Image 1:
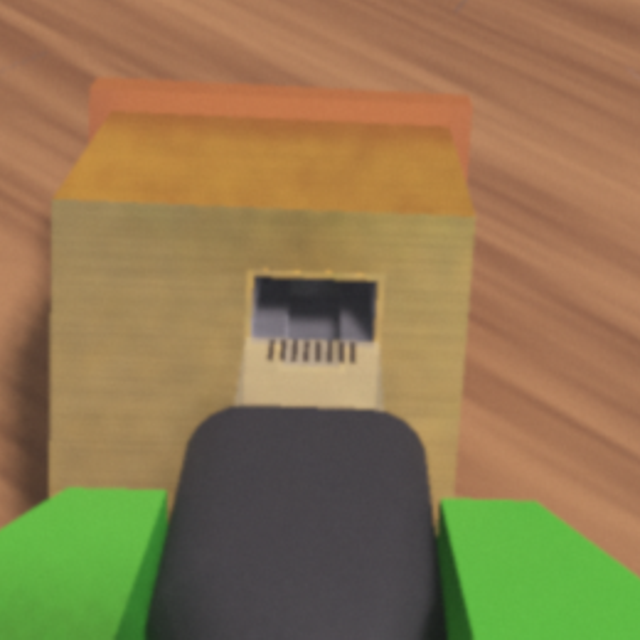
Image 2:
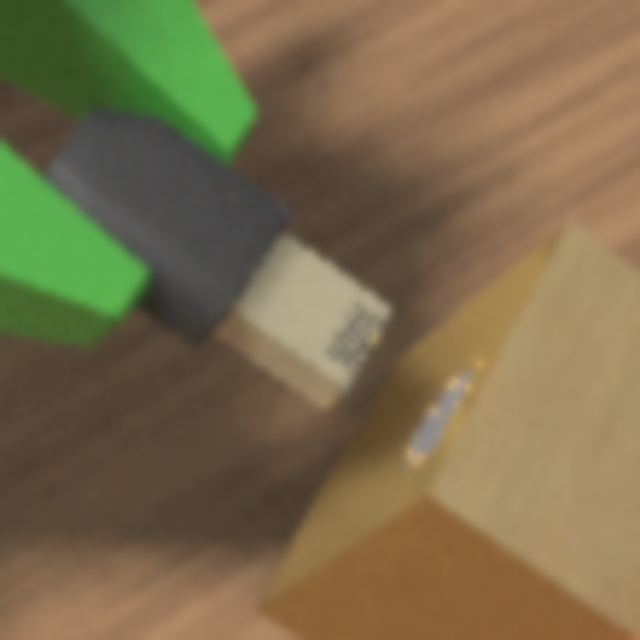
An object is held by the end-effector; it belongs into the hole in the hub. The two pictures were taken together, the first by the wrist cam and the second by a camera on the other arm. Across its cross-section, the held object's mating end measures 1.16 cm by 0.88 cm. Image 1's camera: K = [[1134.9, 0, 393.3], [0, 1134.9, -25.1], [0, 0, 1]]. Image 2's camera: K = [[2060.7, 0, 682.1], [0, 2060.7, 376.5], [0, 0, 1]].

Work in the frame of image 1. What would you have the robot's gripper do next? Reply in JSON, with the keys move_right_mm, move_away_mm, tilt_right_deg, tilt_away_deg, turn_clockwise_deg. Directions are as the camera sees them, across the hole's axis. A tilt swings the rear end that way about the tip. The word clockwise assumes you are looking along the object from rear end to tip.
{"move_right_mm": 0.0, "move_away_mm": 0.0, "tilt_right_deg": 0, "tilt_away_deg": 0, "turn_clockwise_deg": 0}
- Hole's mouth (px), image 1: (314, 311)
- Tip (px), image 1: (311, 373)
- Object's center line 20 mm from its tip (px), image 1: (303, 521)
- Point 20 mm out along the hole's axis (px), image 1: (308, 429)
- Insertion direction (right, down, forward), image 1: [-0.04, -0.18, 0.98]
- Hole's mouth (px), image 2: (441, 416)
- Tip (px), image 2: (358, 358)
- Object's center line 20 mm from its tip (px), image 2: (207, 253)
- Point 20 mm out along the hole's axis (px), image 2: (294, 314)
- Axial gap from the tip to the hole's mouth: 11 mm
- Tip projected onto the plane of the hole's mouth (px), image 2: (441, 416)
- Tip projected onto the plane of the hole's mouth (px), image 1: (314, 311)
